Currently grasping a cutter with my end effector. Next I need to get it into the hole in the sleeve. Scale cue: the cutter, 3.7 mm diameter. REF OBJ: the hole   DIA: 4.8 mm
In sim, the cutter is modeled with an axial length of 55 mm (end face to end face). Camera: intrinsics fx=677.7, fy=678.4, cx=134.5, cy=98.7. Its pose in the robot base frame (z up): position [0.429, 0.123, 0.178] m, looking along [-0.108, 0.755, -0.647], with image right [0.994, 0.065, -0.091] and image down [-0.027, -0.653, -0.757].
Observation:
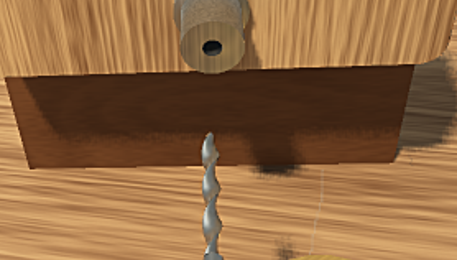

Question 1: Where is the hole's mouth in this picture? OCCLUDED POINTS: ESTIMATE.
x=212, y=48
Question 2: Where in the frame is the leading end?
x=210, y=139
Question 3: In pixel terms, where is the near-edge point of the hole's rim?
x=212, y=40
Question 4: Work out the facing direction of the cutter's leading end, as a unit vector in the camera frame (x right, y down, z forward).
[0.07, -0.63, 0.78]
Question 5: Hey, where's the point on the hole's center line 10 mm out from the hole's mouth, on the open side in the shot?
x=213, y=74
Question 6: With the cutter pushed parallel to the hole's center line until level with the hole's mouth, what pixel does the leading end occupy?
x=207, y=51
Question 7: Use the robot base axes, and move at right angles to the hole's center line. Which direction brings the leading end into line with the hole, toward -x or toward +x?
+x
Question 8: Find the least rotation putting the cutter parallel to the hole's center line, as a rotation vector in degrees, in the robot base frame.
[2, 0, 0]
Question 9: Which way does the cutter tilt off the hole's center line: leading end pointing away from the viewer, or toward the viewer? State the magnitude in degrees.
away, 2°
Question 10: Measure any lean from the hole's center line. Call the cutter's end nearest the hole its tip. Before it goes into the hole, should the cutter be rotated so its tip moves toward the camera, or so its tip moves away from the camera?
It should be rotated so its tip moves toward the camera.
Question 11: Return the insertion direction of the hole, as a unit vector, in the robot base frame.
[0.00, 1.00, 0.00]
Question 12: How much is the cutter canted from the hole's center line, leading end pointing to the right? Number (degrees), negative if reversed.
0
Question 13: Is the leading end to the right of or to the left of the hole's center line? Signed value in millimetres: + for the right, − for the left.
-1
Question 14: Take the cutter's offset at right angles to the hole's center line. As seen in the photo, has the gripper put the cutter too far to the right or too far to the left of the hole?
It has put it too far to the left.
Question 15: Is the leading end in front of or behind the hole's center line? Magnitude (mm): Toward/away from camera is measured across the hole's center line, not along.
behind, 1 mm
